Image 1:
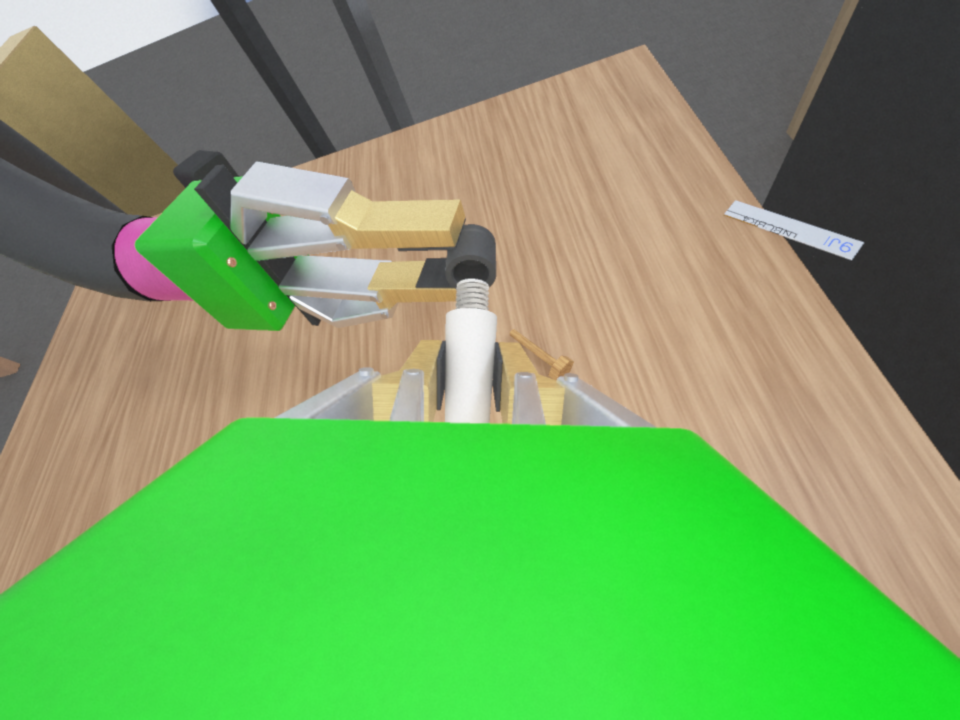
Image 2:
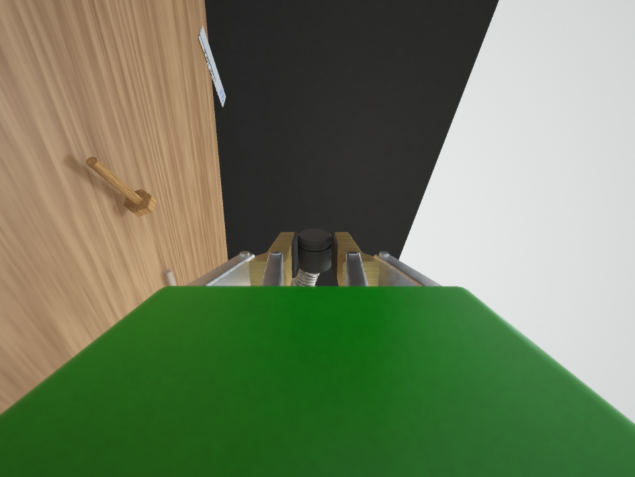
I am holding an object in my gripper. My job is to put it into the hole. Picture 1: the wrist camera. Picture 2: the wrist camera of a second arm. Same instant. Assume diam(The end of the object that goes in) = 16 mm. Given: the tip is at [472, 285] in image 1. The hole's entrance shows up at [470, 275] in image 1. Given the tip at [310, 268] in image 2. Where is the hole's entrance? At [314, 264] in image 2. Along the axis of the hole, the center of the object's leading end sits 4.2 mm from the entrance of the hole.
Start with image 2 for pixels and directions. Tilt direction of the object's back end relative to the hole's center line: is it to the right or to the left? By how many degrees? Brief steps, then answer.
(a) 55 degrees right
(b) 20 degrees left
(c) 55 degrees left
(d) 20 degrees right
Tip at [310, 268]
10 mm back along its center line: [305, 279]
If it were straight, that would be at [310, 279]
The difference has a component of 4.6 px to the left
At about 1.31 px/mm, that's 4.6 / 1.31 = 3.5 mm
Its back end leans asin(3.5 / 10) = 20° that way, so its tip points to the right
Answer: b

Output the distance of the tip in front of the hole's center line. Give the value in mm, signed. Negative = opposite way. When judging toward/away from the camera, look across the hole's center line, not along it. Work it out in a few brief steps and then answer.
Image 2: tip at [310, 268], hole at [314, 264]
Image 1: tip at [472, 285], hole at [470, 275]
Let g be the gap along the axis, d the offset away from image 2's camera, and s the offset to the right in image 2
s ≈ -3.0 mm
In image 2 it looks 3.4 mm out along the axis: 0.85 g - 0.53 d = 3.4
In image 1 it looks 1.1 mm across the axis (right is positive): 0.97 d - 0.24 s = 1.1
Solving: g = 4.2 mm, d = 0.4 mm
Answer: -0.4

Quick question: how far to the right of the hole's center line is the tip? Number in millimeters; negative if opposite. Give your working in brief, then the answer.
Tip at [310, 268], hole at [314, 264]
Gap along the axis ≈ 4.2 mm
Pushed straight in, it lands at [310, 263]
Its miss has a component of 4.0 px to the left
Scale that way ≈ 1.35 px/mm
Offset = 4.0 / 1.35 = 3.0 mm
Answer: -3.0

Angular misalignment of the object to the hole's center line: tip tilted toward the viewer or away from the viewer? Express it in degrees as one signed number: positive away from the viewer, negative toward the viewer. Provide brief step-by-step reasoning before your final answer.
Tip at [310, 268]
10 mm back along its center line: [305, 279]
If it were straight, that would be at [310, 279]
The difference has a component of 0.8 px toward the viewer
At about 0.77 px/mm, that's 0.8 / 0.77 = 1.0 mm
Its back end leans asin(1.0 / 10) = 6° that way, so its tip points away from the viewer
Answer: 6
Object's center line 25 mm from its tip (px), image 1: [470, 335]
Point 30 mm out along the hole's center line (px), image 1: [469, 323]
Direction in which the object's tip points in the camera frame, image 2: [0.36, -0.87, -0.33]
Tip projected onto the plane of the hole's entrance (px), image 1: [473, 279]

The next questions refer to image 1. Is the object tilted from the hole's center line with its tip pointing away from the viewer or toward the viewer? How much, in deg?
21 degrees toward

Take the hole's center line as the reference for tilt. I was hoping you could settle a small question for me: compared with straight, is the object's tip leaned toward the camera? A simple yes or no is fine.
Yes
